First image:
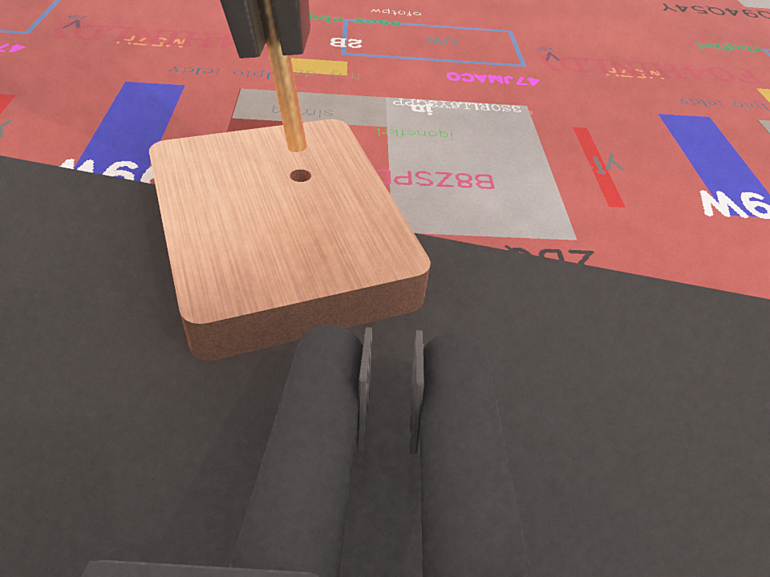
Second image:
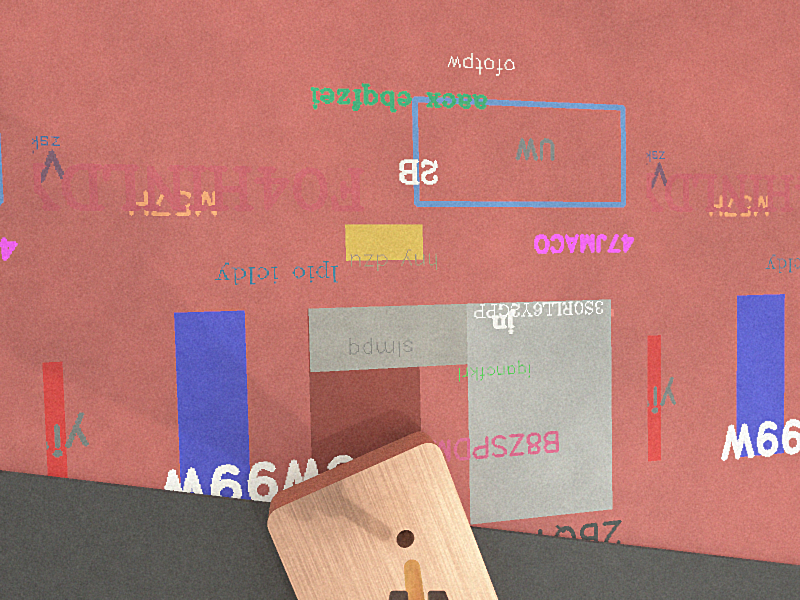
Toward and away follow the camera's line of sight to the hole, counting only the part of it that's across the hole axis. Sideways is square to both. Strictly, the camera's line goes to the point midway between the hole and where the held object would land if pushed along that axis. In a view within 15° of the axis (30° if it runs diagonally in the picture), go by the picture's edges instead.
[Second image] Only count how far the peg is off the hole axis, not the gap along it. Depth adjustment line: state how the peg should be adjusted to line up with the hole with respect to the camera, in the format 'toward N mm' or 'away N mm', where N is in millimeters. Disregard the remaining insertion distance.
toward 3.0 mm

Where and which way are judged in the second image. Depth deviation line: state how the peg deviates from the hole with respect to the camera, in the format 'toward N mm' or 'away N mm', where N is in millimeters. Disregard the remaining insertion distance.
away 3.0 mm

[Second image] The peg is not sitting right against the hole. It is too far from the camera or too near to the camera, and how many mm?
Too far from the camera, by 3.0 mm.

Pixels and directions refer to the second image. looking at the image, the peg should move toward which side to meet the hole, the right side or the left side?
the right side

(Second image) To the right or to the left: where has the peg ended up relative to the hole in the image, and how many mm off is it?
To the left, 1.2 mm

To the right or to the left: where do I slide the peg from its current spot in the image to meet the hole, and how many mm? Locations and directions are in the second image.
To the right, 1.2 mm

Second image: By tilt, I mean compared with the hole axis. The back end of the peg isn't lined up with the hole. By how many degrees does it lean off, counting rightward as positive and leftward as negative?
-6.7°

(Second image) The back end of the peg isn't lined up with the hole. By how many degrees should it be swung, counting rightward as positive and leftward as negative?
+6.7°

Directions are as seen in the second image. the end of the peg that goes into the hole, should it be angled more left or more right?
left

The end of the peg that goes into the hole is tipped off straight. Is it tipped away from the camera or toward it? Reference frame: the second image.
away
